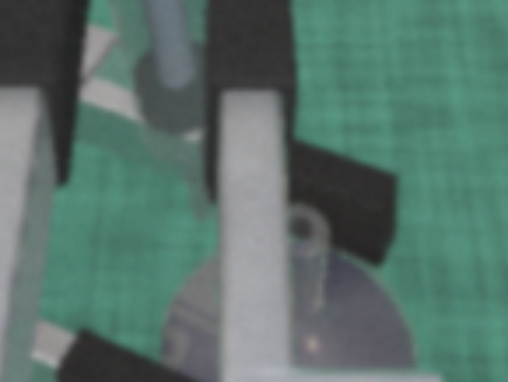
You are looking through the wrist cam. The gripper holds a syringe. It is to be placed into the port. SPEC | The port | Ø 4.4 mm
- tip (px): [203, 214]
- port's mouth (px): [300, 228]
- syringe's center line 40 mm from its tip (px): [171, 48]
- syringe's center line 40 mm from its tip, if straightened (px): [205, 46]
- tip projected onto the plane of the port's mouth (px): [203, 220]
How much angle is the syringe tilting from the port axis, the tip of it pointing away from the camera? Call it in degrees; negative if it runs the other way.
1
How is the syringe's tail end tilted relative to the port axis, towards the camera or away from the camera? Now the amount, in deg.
towards, 1°
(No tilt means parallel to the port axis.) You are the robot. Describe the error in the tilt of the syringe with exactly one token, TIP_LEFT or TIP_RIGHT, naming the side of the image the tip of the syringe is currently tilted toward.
TIP_RIGHT
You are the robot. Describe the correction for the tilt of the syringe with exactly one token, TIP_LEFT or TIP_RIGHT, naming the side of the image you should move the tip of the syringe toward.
TIP_LEFT
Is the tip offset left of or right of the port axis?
left
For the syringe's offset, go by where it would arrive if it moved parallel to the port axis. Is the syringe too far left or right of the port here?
left
